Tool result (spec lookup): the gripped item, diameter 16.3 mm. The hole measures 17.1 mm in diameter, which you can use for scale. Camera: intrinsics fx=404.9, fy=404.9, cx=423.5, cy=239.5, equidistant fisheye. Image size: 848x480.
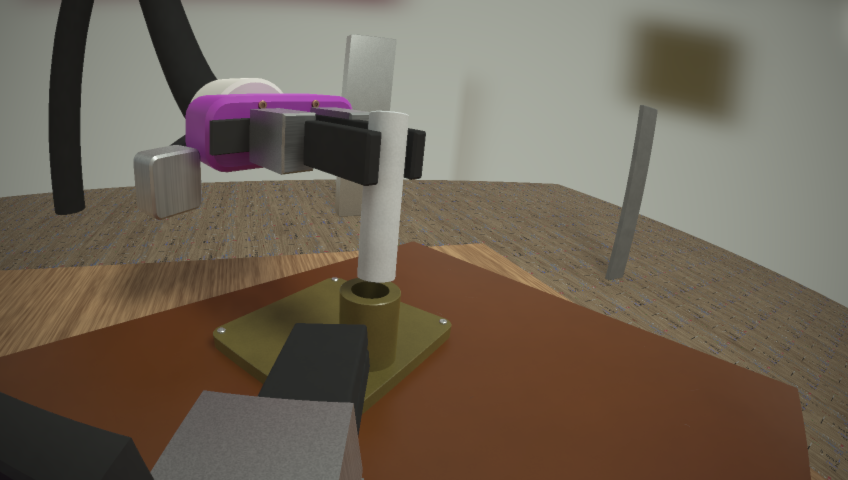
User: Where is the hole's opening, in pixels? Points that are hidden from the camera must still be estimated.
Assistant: (370, 289)
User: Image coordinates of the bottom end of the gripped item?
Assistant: (376, 276)
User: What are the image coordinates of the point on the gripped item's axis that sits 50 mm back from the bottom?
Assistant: (385, 158)
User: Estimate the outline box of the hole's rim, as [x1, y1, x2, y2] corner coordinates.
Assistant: [351, 281, 389, 298]
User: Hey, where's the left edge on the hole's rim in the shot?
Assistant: (351, 288)
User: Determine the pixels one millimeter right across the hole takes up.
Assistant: 2.3
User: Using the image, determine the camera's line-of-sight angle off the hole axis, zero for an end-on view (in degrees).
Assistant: 64°
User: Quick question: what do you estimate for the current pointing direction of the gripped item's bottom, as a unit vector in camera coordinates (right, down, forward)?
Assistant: [-0.09, 0.98, 0.19]
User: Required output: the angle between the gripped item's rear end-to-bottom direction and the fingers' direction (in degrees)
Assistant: 83°
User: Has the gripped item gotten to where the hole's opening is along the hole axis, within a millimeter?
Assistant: no
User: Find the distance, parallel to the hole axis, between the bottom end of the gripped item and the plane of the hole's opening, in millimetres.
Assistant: 8 mm
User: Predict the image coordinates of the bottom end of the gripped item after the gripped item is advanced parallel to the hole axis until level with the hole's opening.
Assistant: (375, 292)
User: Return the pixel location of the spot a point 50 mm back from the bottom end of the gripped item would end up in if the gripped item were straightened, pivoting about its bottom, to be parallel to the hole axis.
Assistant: (384, 160)
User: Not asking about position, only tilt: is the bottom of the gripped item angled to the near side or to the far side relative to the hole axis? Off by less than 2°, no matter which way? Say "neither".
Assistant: near side
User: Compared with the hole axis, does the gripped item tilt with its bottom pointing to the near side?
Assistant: yes
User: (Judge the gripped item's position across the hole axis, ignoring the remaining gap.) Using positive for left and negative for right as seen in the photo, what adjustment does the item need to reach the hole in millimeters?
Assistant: +2 mm
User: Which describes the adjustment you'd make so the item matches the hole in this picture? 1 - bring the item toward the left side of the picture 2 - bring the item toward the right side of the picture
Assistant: 1
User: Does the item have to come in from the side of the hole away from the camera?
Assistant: No
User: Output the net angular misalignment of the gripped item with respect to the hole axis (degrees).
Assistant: 8°
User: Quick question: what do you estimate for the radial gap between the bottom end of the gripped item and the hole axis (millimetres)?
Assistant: 3 mm
